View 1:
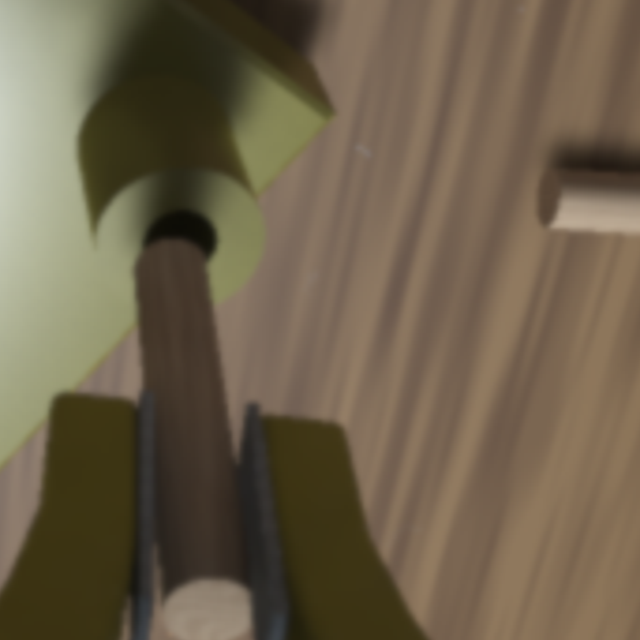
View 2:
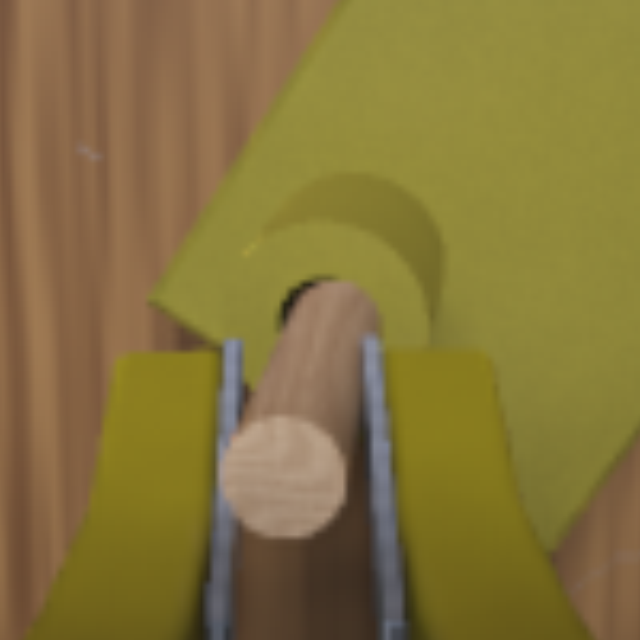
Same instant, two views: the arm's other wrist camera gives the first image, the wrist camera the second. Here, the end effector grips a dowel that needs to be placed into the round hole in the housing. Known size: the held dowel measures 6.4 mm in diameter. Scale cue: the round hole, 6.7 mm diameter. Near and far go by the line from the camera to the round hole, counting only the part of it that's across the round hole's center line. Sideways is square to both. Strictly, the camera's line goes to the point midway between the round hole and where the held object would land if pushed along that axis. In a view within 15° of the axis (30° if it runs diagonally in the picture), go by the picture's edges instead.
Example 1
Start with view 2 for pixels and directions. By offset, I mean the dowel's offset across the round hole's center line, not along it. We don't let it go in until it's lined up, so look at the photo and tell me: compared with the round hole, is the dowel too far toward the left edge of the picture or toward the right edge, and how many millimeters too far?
Toward the right edge, 0.8 mm

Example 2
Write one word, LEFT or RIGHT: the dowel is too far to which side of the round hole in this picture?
RIGHT

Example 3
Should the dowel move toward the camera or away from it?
away

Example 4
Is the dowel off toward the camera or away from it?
toward

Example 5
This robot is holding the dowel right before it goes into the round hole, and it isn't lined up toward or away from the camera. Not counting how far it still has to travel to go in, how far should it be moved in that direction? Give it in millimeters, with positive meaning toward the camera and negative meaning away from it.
-1.2 mm

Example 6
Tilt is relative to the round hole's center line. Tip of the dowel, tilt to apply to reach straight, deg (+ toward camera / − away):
5°

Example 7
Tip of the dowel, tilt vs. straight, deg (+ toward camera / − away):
-5°

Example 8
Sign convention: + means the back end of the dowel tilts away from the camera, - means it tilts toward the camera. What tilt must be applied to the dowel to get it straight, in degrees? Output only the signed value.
+5
